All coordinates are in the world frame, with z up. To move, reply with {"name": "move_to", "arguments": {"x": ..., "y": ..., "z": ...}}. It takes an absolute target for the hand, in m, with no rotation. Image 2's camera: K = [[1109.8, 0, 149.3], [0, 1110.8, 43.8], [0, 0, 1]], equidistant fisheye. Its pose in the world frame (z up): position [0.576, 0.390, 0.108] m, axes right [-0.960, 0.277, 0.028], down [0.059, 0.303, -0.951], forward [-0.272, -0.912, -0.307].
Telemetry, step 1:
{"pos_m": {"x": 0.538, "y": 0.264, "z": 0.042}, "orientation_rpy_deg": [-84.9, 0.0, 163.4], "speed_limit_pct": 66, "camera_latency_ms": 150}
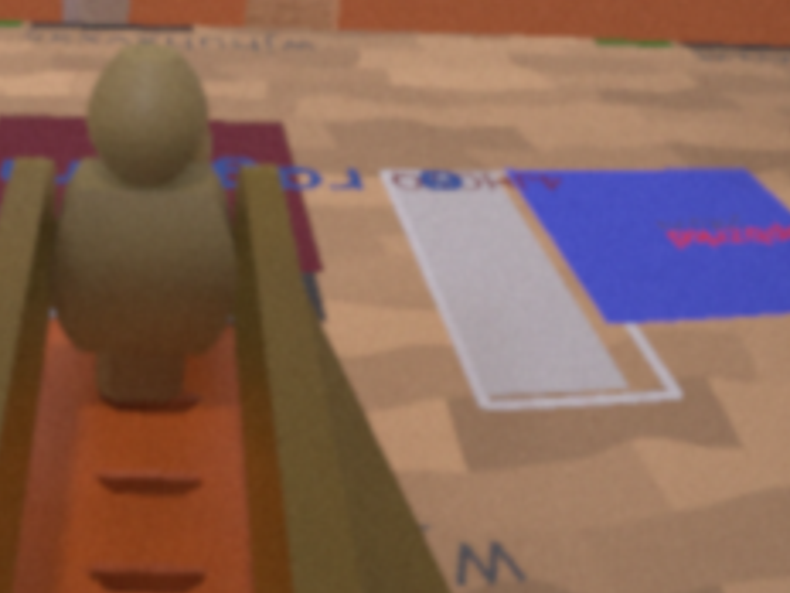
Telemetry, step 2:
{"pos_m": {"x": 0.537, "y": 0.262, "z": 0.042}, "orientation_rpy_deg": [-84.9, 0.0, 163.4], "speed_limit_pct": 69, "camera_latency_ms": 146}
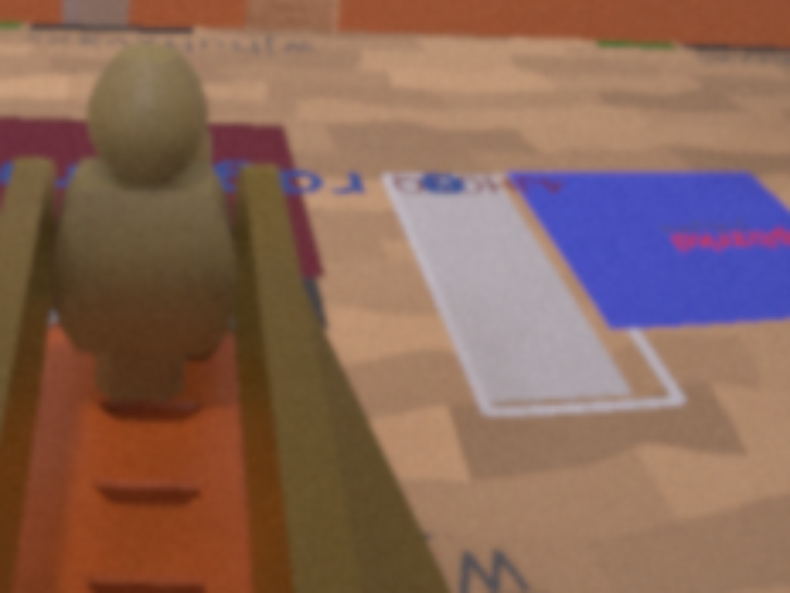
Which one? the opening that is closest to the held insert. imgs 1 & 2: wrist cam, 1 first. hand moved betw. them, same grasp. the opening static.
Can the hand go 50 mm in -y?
{"name": "move_to", "arguments": {"x": 0.537, "y": 0.212, "z": 0.042}}
